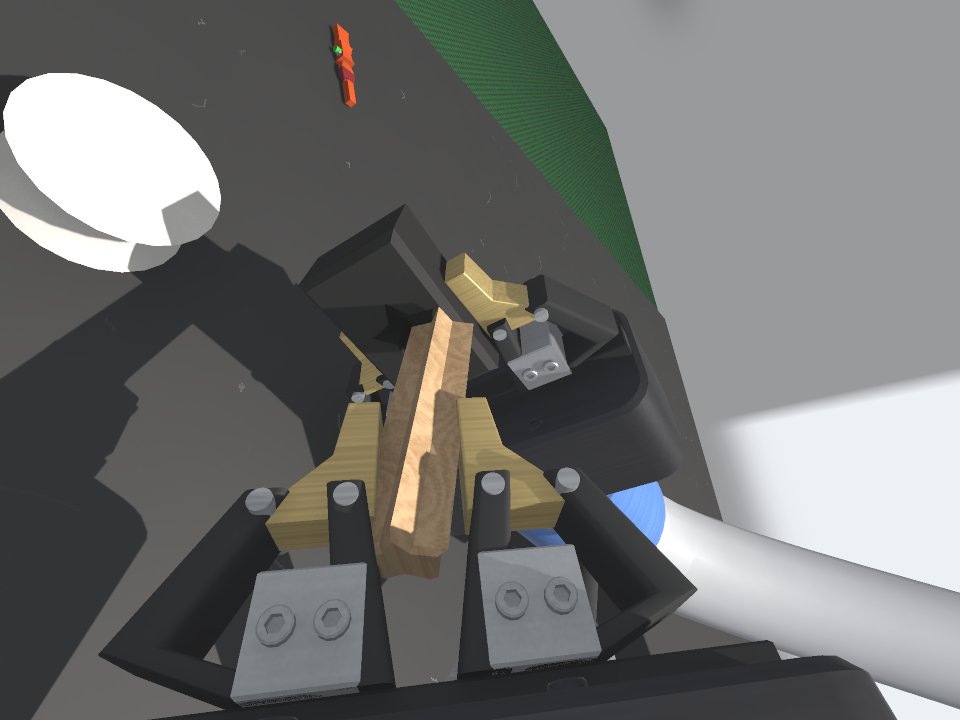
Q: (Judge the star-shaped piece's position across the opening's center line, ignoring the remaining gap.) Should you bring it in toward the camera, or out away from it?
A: Out away from it
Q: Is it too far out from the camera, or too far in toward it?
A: Too far in toward the camera, 5 mm.
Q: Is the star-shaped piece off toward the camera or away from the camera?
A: toward the camera
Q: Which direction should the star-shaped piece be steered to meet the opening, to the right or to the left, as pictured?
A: It should be steered to the left.
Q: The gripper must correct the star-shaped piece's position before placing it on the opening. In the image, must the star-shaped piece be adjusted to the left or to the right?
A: To the left
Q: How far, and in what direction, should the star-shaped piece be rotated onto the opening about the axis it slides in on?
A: 26 degrees counterclockwise
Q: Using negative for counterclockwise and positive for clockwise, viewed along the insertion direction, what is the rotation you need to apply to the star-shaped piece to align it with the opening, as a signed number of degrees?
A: -26°
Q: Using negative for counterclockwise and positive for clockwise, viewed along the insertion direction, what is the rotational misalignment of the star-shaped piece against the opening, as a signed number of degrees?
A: +26°
